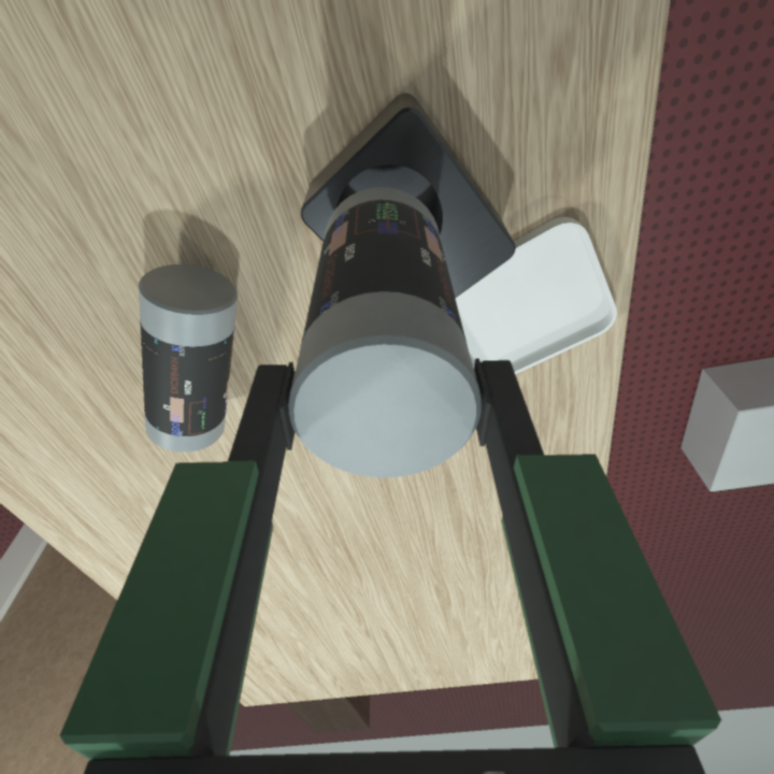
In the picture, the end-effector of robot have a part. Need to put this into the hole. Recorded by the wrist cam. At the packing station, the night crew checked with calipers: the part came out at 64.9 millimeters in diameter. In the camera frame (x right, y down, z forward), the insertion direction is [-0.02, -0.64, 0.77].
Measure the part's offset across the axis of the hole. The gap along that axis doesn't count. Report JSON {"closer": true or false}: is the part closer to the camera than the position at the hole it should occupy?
{"closer": false}

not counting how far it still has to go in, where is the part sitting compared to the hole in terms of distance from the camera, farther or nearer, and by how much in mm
farther, 1 mm
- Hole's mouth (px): (389, 222)
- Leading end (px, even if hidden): (381, 245)
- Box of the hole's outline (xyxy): [335, 164, 442, 271]
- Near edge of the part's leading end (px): (379, 190)
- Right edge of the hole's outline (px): (442, 219)
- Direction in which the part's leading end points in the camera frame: [-0.02, -0.64, 0.77]
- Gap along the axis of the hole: 32 mm
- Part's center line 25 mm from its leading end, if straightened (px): (382, 265)
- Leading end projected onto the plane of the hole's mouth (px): (381, 224)
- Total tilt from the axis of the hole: 0.0°
